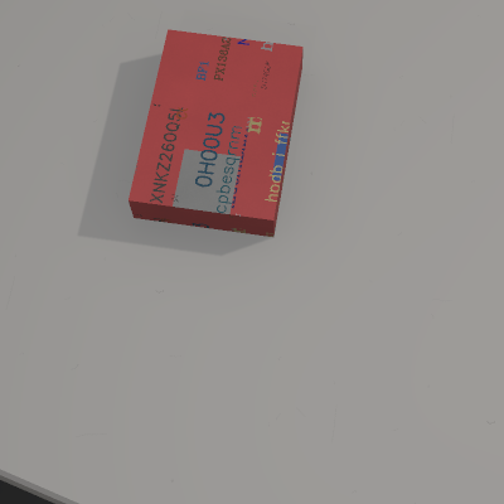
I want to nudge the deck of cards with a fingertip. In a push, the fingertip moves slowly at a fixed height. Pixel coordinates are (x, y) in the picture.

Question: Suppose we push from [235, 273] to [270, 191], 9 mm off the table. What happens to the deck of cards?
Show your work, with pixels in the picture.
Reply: In the picture, it goes mostly up.
The center of mass is at [219, 131].
The push's line passes right of the center of mass.
Pushing up, right of the center of mass, turns it counterclockwise.
Answer: It slides, and turns counterclockwise by about 15° (seen from above).
